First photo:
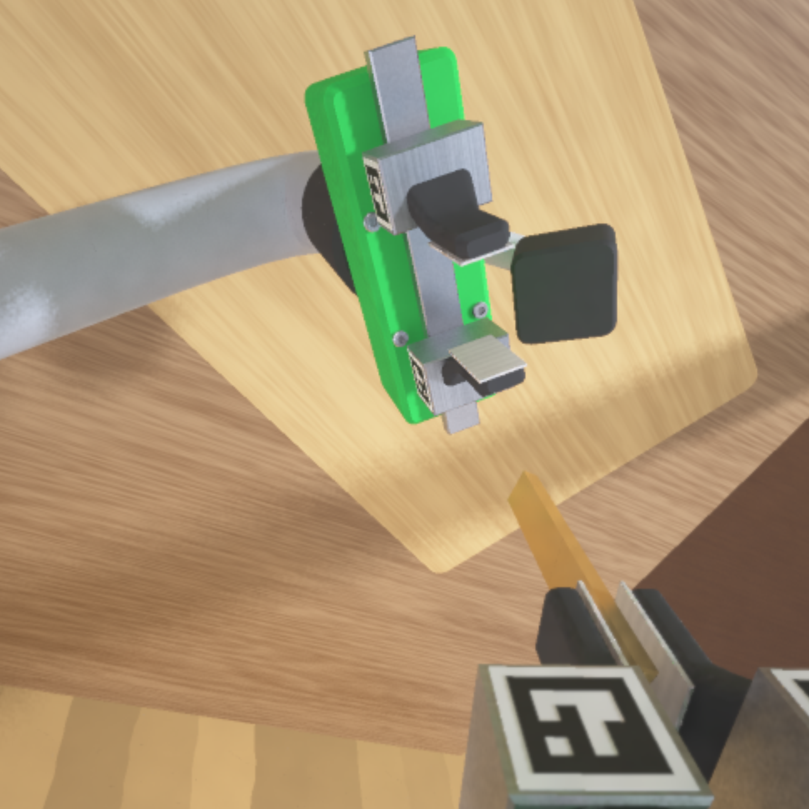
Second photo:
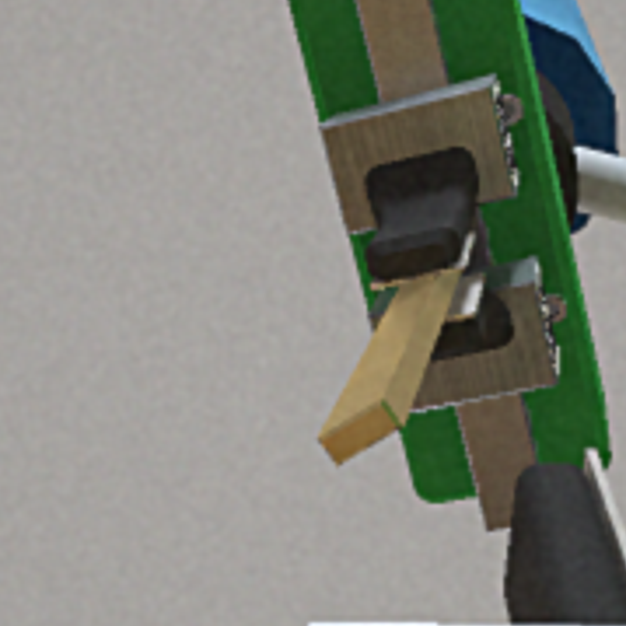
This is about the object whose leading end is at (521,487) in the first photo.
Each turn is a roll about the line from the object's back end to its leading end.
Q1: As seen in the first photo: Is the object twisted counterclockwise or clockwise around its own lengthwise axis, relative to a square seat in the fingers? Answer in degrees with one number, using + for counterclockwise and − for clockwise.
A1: -21
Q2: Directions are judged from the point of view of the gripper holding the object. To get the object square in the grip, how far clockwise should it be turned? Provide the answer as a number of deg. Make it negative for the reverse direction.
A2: -21
